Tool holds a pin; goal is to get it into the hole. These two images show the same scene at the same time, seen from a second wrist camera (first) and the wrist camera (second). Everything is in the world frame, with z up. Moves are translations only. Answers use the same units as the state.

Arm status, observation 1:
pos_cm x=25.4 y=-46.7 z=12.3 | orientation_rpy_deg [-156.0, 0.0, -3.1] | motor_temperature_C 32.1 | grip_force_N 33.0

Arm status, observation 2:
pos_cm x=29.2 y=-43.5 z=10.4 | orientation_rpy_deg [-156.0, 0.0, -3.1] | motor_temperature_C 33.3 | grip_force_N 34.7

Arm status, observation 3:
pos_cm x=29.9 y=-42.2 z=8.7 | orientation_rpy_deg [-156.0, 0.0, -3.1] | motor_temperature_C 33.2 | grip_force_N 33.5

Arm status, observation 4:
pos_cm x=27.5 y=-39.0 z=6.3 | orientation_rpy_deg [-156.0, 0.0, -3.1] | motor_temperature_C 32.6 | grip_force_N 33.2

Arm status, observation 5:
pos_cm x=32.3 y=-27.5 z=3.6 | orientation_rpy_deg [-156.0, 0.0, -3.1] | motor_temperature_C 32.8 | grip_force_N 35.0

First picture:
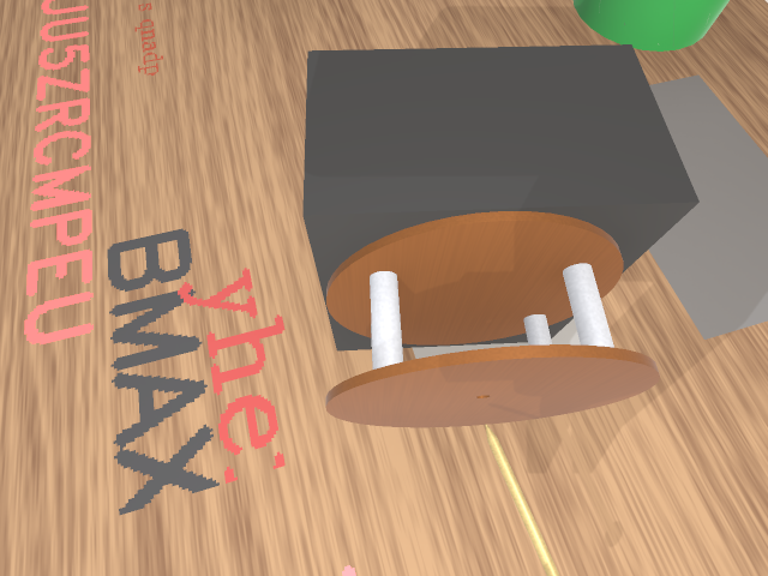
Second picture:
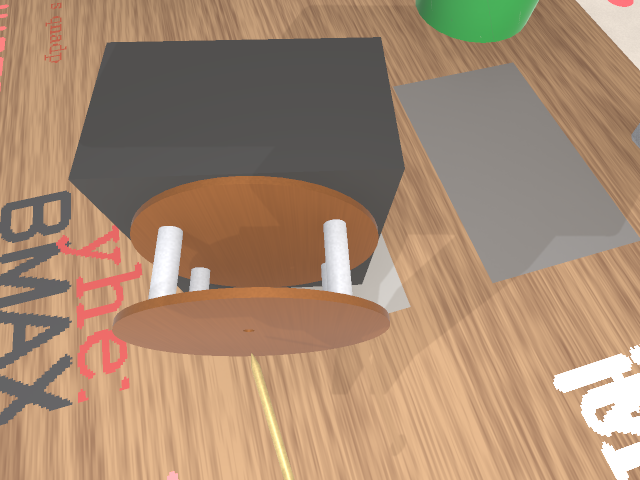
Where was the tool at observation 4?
x=27.5 y=-39.0 z=6.3

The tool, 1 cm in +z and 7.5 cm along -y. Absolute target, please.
x=32.3 y=-35.0 z=4.6

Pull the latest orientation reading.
[-156.0, 0.0, -3.1]
